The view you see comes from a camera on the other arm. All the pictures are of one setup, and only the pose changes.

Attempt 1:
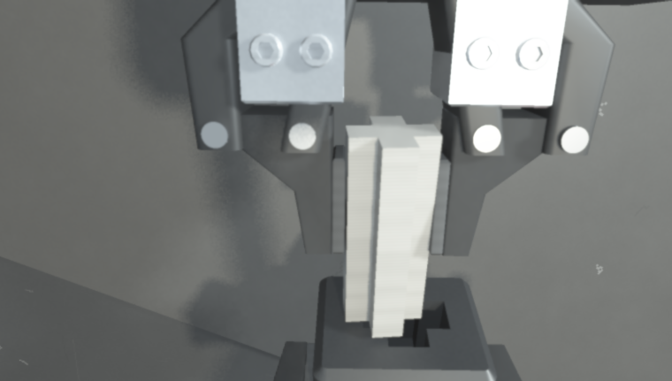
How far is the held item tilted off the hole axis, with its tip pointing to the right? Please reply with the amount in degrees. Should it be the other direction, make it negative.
1
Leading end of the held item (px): (381, 310)
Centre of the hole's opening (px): (404, 314)

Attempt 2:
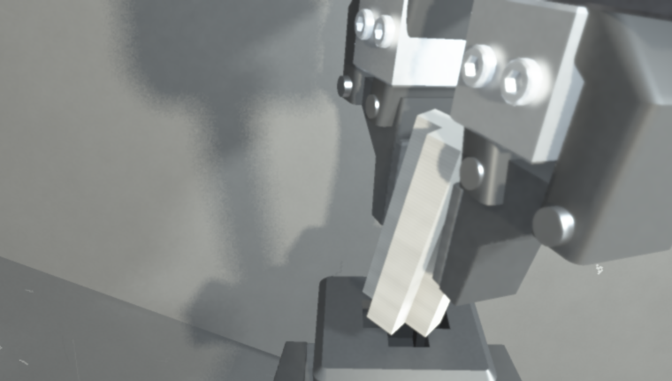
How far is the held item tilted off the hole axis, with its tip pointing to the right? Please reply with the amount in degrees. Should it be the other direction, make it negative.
-11
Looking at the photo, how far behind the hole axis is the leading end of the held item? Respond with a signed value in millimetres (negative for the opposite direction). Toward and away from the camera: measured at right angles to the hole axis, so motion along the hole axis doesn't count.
-1.7
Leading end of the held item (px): (400, 306)
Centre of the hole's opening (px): (404, 314)

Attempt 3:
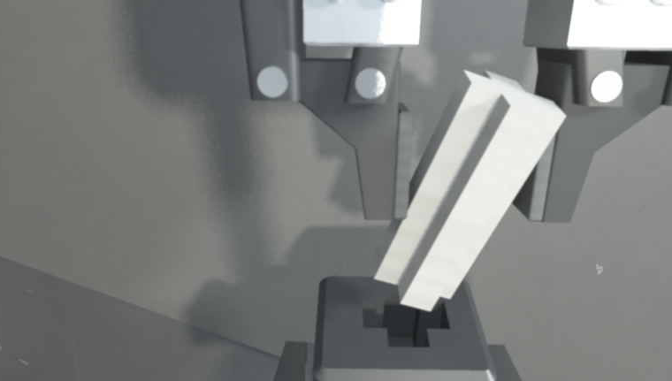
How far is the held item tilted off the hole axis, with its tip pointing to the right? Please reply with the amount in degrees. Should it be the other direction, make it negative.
-18
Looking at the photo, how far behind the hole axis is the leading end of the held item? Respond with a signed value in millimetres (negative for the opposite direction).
-1.7
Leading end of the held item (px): (410, 278)
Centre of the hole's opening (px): (404, 314)

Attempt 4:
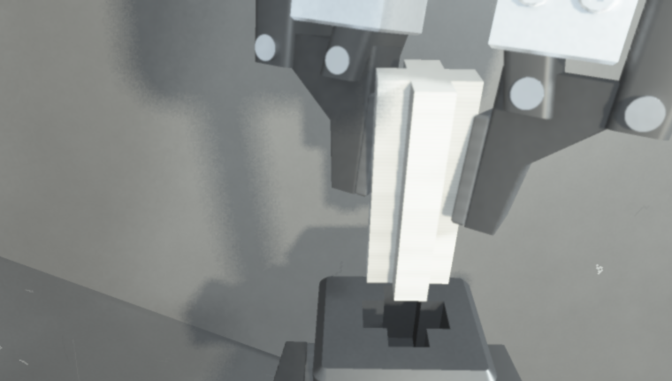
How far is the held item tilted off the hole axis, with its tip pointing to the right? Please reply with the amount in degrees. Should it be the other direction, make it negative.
0
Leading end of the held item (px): (406, 272)
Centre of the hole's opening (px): (404, 314)

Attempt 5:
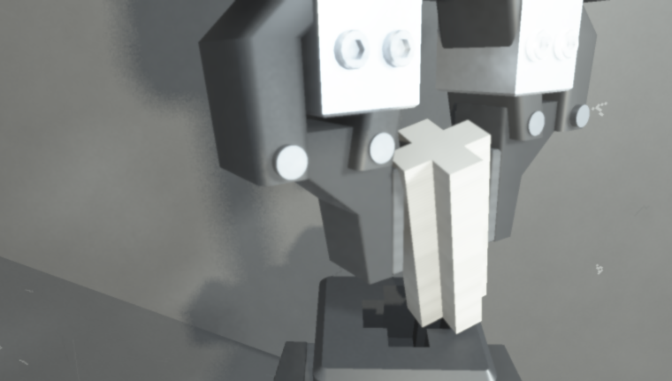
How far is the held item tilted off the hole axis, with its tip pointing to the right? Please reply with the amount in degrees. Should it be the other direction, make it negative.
8
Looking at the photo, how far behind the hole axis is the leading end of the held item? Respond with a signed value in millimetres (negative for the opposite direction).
4.2
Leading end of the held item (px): (446, 301)
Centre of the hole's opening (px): (404, 314)
